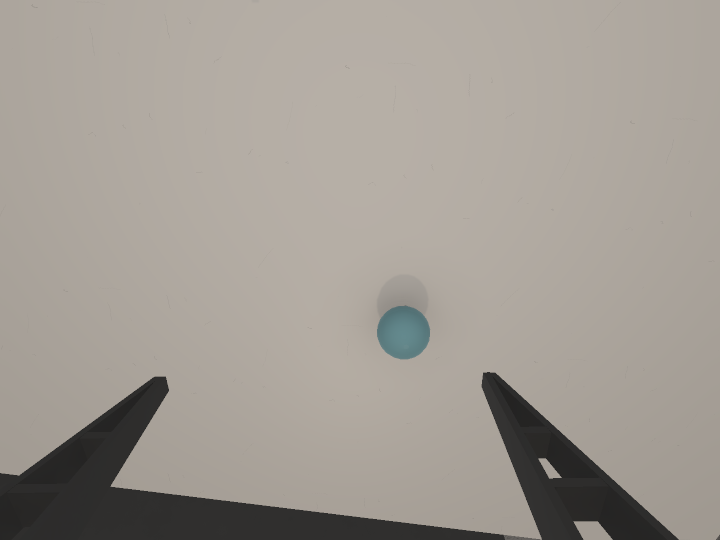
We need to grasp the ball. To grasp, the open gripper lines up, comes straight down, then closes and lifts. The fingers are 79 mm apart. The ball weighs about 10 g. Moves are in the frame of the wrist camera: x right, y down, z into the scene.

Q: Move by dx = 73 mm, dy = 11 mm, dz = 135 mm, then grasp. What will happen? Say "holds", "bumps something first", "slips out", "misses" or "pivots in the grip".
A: bumps something first

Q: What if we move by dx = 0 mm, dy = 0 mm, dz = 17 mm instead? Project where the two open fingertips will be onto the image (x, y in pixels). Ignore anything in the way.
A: (195, 367) and (464, 363)

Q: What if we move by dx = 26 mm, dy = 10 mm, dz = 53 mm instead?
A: (302, 371) and (508, 368)

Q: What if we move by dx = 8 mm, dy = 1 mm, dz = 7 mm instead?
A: (212, 377) and (505, 374)

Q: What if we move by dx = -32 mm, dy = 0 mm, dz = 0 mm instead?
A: (39, 383) and (353, 379)

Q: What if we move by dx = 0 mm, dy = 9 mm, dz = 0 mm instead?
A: (167, 420) and (482, 416)
